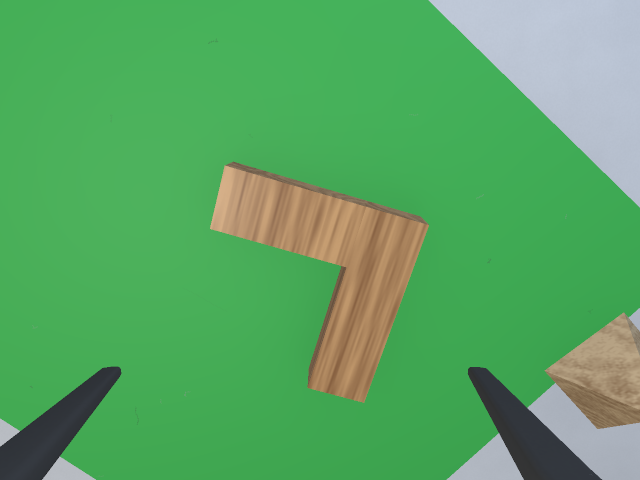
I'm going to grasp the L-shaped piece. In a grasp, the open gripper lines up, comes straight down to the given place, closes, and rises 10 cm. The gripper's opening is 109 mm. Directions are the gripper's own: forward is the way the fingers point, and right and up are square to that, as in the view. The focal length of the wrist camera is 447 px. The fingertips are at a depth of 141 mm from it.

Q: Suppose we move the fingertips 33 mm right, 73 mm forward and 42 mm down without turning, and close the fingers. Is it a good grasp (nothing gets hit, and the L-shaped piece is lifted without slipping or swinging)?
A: Yes.

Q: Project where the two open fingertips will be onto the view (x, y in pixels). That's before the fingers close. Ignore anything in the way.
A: (261, 367) and (482, 367)

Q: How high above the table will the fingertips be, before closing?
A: 12 mm
